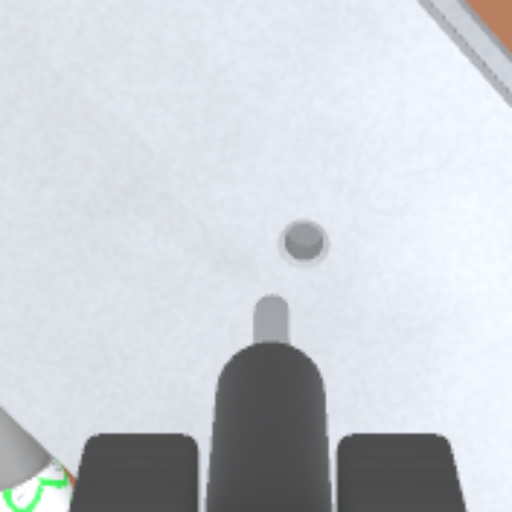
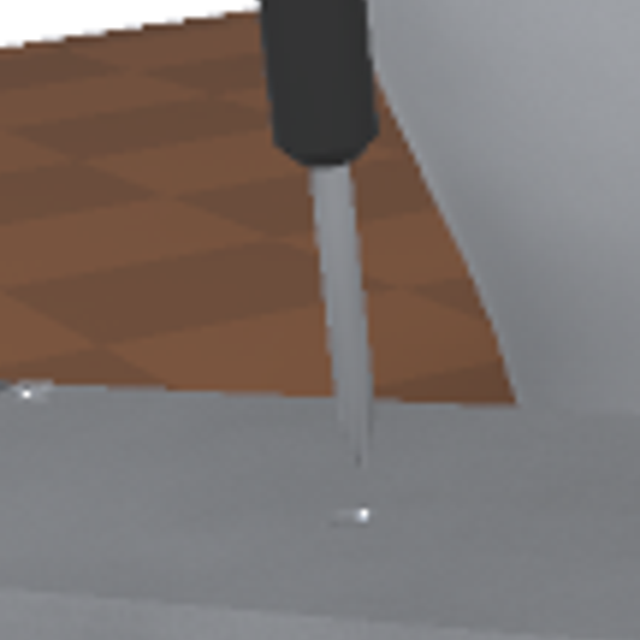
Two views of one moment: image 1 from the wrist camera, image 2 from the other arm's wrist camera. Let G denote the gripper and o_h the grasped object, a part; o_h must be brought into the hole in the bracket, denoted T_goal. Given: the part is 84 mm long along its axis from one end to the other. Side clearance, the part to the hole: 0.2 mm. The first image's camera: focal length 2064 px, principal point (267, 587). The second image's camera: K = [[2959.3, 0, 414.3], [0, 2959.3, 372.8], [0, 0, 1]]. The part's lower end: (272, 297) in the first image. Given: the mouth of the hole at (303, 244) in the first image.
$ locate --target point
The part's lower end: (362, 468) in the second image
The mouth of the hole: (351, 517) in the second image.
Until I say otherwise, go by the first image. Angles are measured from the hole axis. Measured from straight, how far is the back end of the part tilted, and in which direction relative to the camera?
6°, toward the camera
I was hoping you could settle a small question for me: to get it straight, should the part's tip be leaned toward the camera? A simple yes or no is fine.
Yes
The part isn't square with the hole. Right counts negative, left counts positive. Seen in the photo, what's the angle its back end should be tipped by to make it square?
2°
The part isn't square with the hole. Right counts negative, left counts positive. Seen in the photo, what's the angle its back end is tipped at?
-2°
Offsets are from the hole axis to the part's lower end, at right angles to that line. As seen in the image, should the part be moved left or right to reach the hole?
Right
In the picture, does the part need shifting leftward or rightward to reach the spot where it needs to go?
It needs shifting rightward.
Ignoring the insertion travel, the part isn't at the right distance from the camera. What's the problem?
It's too far from the camera.
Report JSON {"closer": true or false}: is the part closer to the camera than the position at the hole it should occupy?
{"closer": false}
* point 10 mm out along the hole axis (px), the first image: (299, 279)
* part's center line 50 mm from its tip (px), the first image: (269, 466)
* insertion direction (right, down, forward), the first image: [0.06, -0.48, 0.87]
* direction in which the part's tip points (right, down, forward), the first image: [0.01, -0.39, 0.92]
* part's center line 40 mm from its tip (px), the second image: (316, 45)
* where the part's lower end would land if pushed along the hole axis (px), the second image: (365, 498)
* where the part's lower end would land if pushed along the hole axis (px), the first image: (273, 287)
